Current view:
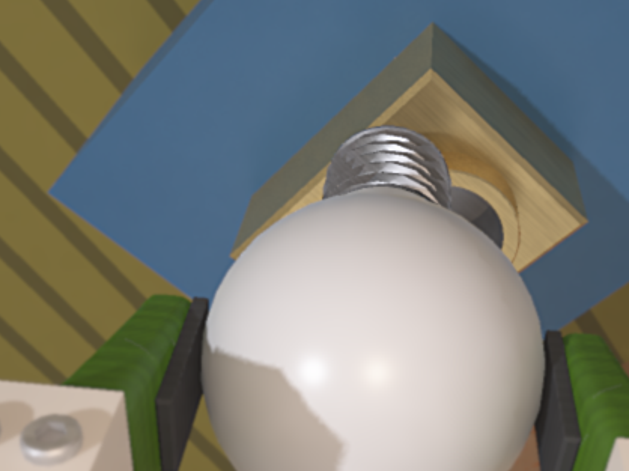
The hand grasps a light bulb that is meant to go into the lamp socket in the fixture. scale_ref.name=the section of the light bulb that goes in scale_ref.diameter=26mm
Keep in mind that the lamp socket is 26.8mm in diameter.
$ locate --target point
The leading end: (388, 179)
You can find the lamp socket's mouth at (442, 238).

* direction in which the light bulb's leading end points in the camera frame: [0.05, -0.57, 0.82]
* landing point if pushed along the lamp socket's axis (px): (389, 171)
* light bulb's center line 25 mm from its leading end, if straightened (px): (381, 245)
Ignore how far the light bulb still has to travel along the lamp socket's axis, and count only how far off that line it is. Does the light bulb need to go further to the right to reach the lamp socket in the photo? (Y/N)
Y
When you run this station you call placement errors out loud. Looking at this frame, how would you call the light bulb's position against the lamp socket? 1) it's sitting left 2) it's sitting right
1
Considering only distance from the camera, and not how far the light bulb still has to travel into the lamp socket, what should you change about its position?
Move it farther from the camera
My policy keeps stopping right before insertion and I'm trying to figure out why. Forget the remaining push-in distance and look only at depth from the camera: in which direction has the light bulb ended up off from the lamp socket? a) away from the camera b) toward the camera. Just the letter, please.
b
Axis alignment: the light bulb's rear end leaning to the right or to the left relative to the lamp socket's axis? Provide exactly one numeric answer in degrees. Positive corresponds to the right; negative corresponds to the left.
1
